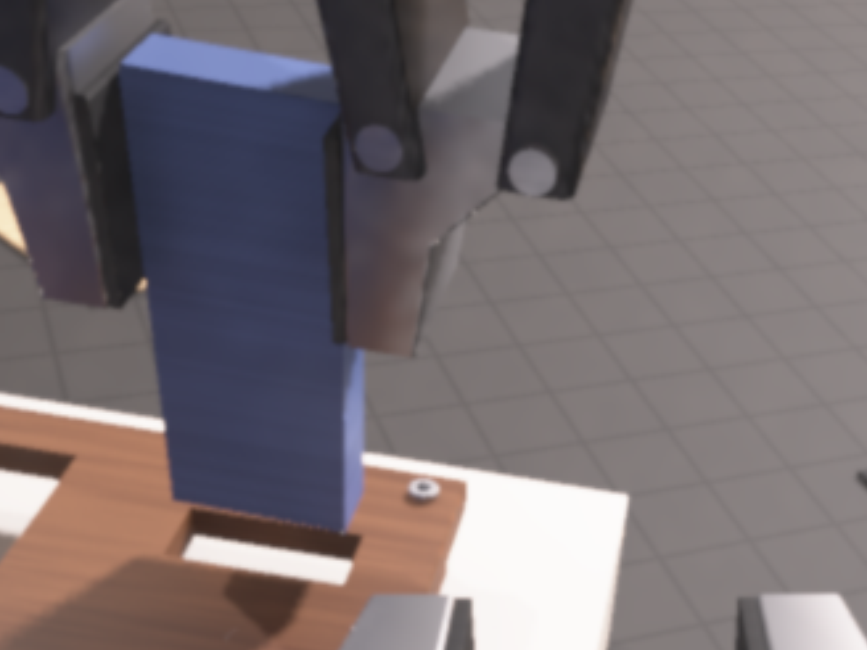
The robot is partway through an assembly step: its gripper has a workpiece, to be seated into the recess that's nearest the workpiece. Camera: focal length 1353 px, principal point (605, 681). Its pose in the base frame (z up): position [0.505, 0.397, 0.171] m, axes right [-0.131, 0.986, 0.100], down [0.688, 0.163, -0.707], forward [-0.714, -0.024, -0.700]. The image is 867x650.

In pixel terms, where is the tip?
(269, 497)
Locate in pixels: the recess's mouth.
(265, 544)
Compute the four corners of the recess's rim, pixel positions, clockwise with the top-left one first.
(190, 507), (363, 535), (343, 584), (162, 554)
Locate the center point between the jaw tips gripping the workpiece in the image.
(259, 279)
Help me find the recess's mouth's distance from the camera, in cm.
19.4 cm
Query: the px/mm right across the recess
7.4
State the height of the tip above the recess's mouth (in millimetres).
9
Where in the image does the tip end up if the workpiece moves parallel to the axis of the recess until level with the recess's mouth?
(274, 548)
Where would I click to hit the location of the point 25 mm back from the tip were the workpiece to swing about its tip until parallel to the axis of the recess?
(254, 331)
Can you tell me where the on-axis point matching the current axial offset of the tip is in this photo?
(260, 493)
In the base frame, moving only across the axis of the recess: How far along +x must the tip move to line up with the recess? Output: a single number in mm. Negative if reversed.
0
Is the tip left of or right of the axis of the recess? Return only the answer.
Right
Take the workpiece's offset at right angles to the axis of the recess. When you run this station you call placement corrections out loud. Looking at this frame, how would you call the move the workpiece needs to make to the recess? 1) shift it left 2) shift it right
1
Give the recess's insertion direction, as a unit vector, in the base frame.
[0.00, 0.00, -1.00]
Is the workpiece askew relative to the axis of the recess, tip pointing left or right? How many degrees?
1° left
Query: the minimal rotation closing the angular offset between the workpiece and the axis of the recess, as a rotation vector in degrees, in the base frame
[1, 0, 0]
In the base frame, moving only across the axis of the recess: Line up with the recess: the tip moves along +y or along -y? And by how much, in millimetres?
1 mm -y
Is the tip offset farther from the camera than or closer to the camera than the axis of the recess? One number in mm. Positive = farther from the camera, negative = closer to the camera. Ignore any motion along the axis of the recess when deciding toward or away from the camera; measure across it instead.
-1
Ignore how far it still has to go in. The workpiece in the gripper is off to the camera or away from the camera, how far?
To the camera, 1 mm.
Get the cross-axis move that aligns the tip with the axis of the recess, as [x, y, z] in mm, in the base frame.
[-0.4, -1.4, 0.0]
